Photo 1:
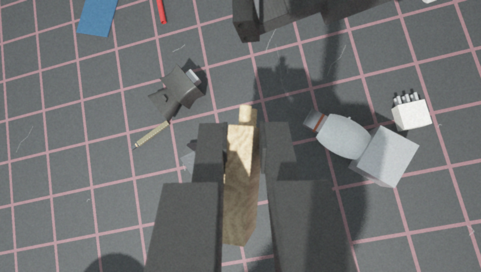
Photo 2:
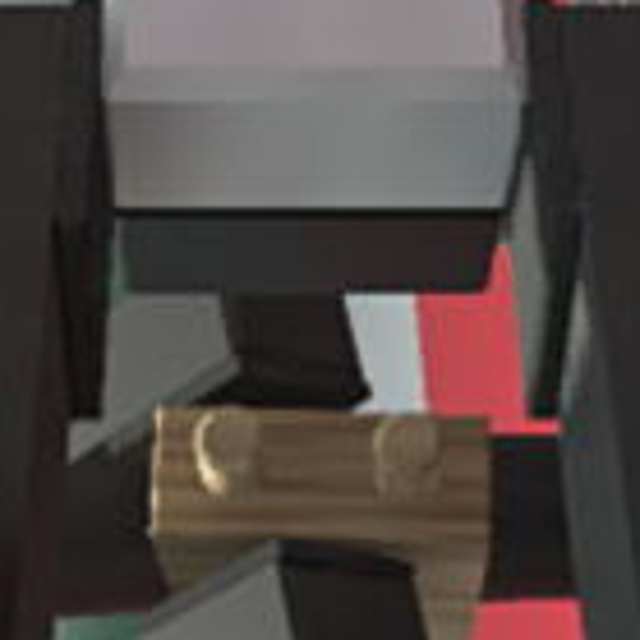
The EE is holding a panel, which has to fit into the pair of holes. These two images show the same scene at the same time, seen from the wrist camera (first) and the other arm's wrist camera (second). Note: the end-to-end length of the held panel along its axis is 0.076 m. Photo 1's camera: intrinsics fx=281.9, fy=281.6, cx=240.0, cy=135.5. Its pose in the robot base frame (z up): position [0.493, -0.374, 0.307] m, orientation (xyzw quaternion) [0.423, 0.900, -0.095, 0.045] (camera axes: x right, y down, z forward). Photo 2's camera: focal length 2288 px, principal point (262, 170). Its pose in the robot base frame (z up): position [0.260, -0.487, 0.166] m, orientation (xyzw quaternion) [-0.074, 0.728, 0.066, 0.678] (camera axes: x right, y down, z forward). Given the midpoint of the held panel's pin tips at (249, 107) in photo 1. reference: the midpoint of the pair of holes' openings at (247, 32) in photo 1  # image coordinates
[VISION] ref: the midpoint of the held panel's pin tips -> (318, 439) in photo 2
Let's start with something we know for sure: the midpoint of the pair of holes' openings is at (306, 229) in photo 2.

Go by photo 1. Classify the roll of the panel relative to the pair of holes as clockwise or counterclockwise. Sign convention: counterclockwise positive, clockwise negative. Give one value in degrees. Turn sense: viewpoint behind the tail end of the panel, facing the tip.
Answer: +2

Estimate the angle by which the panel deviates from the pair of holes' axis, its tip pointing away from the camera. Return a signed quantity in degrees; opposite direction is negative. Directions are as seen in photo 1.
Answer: -3

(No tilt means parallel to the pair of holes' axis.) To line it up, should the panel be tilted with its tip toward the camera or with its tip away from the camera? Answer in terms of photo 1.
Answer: Tilt it 3° with its tip away from the camera.

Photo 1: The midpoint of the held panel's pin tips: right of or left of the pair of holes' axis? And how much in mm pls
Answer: 0.2 mm right
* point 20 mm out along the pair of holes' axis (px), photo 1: (247, 65)
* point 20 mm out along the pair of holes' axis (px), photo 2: (302, 333)
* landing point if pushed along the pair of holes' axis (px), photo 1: (247, 34)

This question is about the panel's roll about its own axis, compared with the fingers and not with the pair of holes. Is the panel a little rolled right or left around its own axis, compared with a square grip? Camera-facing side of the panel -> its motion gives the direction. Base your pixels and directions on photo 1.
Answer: left
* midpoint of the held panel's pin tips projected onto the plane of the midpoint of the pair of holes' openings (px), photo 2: (330, 228)

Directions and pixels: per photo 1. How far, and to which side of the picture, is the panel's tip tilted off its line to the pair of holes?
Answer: 6° to the right

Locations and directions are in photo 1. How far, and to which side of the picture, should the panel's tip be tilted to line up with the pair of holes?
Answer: 6° to the left
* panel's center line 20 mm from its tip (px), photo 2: (322, 493)
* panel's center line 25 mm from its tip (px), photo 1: (245, 148)

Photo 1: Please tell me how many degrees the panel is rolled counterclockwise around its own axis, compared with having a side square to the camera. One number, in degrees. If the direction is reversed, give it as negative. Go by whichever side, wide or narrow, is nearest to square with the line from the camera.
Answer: +12
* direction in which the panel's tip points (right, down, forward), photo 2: [-0.04, -0.39, -0.92]

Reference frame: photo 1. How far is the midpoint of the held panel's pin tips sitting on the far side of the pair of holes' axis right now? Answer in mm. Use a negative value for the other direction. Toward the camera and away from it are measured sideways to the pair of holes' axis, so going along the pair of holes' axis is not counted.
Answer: +2.0
